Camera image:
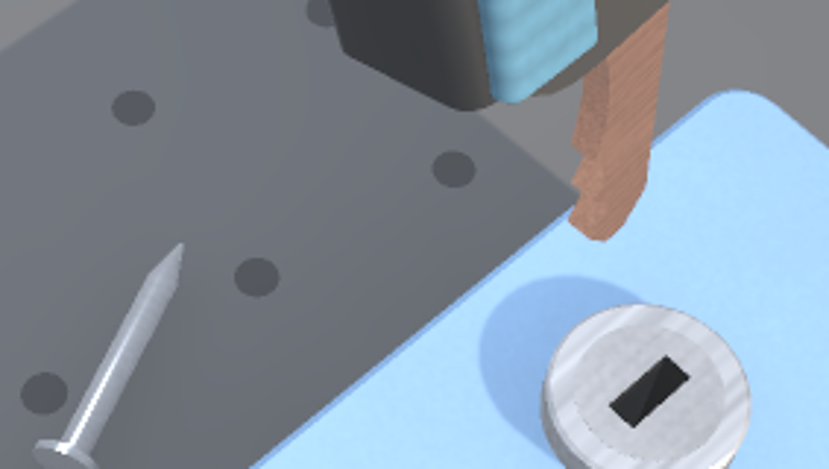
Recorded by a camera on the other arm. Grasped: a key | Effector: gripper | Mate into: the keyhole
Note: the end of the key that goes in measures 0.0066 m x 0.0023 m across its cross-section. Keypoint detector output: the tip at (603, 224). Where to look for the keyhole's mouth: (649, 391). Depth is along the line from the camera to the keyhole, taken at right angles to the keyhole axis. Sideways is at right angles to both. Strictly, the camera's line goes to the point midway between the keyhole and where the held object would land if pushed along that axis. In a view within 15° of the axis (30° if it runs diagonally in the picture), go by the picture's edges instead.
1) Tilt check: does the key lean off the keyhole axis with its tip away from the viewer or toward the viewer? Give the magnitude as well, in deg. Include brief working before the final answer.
If it were straight, the key would be seen about 33° from end-on
It's seen about 30° from end-on
Its rear end leans 33 - 30 = 3° toward the viewer, so its tip points away from the viewer
=> Away, 3°
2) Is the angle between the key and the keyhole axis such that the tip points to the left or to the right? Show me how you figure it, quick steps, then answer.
Tip at (603, 224)
20 mm back along its center line: (616, 77)
If it were straight, that would be at (652, 70)
The difference has a component of 31.0 px to the left
At about 14.84 px/mm, that's 31.0 / 14.84 = 2.1 mm
Its rear end leans asin(2.1 / 20) = 6° that way, so its tip points to the right
=> Right
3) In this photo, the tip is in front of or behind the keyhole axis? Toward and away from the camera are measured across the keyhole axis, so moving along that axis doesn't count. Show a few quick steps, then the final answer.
Tip at (603, 224), keyhole at (649, 391)
Gap along the axis ≈ 15.3 mm
Pushed straight in, it lands at (573, 319)
Its miss has a component of 42.6 px away from the viewer
Scale that way ≈ 10.39 px/mm
Offset = 42.6 / 10.39 = 4.1 mm
=> Behind
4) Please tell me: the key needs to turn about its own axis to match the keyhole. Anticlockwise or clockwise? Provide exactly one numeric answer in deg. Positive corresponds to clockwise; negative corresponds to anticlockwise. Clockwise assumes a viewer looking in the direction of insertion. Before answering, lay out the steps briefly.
Across its tip, its midline runs from (592, 215) to (614, 233)
Matched to the keyhole, that would run from (592, 215) to (614, 234)
So it's rolled about 1° anticlockwise
=> 1
